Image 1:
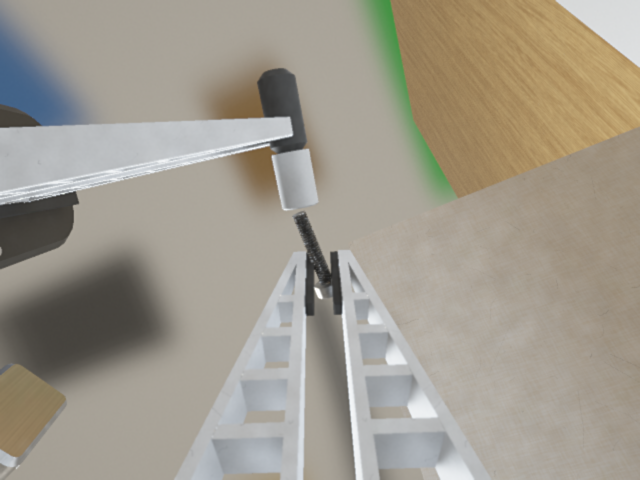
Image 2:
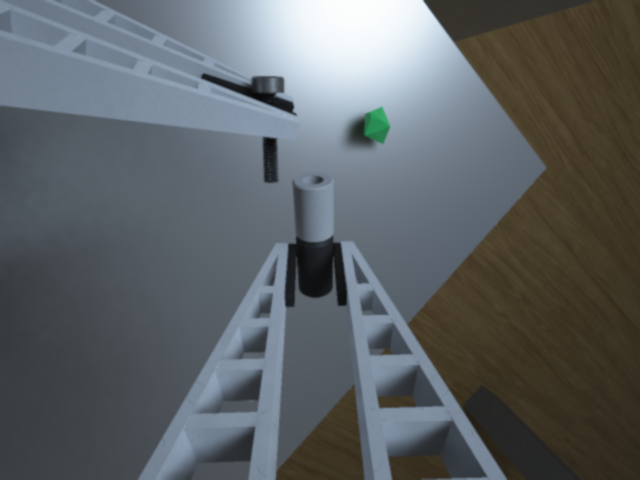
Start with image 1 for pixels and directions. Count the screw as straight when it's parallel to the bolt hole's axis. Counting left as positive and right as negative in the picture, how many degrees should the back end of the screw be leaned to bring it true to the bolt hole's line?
11.4°
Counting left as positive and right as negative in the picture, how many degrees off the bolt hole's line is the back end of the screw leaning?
-11.4°
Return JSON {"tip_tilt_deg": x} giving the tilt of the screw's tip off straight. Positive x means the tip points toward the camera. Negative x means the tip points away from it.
{"tip_tilt_deg": 2.6}
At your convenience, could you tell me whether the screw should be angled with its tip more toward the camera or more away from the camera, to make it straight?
Away
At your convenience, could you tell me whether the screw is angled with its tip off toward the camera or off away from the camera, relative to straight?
Toward
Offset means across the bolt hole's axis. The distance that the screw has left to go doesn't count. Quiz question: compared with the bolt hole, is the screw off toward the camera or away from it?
Toward it
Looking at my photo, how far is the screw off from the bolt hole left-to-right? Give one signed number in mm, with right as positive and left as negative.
-1 mm
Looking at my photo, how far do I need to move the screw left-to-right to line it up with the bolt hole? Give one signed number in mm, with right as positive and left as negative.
+1 mm
